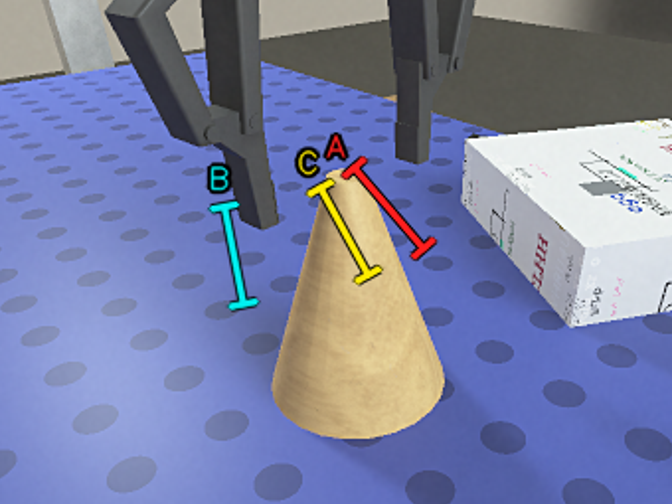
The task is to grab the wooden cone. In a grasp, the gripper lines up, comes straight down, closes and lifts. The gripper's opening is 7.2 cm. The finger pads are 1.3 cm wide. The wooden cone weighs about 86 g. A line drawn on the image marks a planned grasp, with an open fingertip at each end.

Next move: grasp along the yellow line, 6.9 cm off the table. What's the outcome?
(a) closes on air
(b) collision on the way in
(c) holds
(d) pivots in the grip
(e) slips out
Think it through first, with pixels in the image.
Open fingertips: (320, 187) and (368, 274)
Way in: clear.
The fingers overlap it by 1.8 cm from their tips.
Width at the pads: 2.4 cm
Once gripped, the pads press on it about 20° from head-on.
Weight: about 86 g
Center of mass: (355, 325), 0.3 cm horizontally from the middle of where it's gripped
The pads can hold that.
Answer: c
